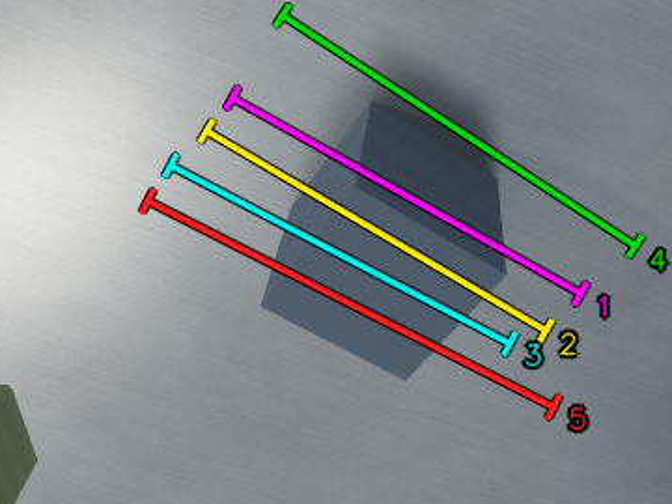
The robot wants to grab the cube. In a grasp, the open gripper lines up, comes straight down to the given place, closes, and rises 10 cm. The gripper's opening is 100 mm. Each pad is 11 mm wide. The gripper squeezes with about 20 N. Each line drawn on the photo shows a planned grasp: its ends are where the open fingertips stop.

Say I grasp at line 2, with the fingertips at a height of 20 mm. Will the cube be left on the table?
No
